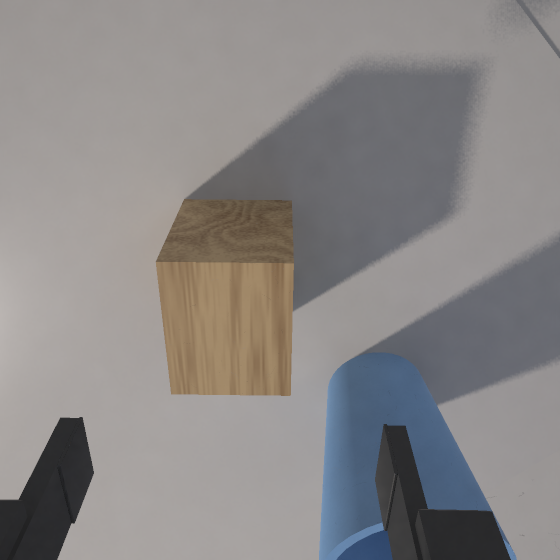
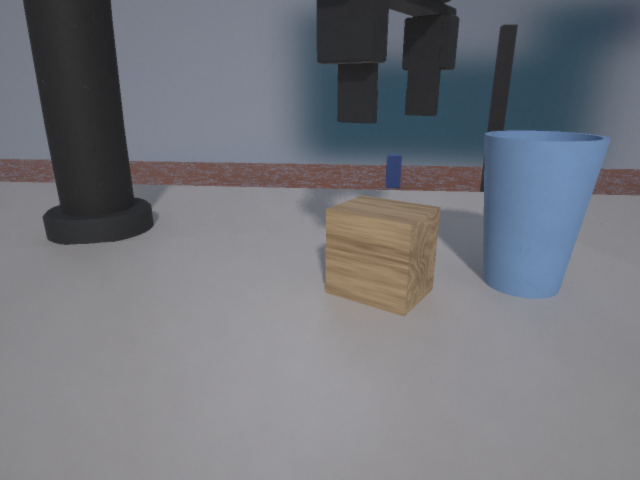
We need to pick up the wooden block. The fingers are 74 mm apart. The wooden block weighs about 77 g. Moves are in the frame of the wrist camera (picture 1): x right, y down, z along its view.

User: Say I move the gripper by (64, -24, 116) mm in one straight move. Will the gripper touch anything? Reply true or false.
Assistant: true
